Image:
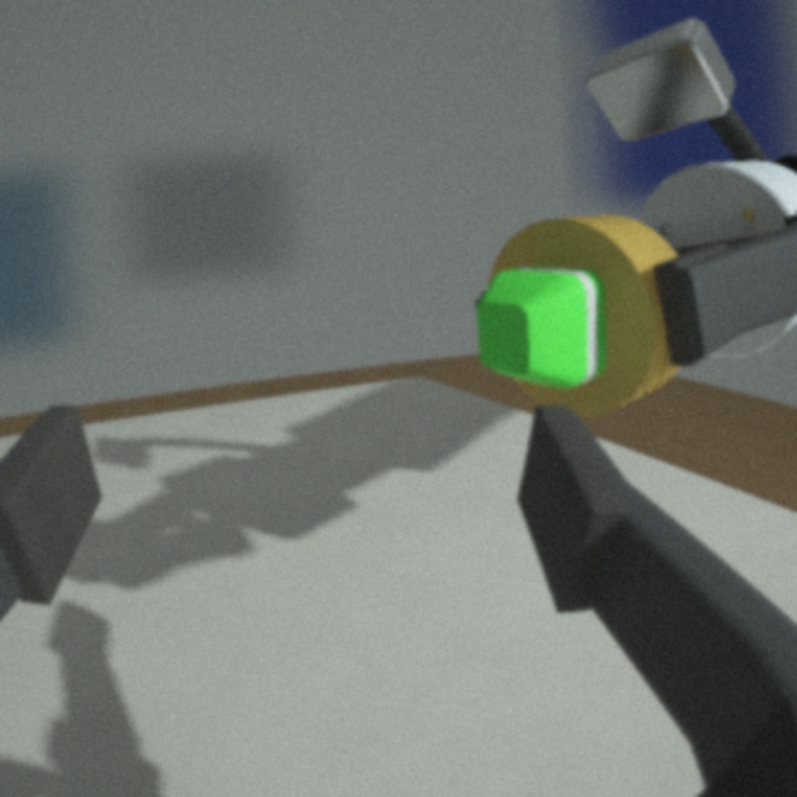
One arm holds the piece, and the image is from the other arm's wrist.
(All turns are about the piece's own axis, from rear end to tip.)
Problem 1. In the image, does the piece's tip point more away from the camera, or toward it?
Toward
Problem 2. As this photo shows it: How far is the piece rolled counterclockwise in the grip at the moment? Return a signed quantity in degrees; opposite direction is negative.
-11
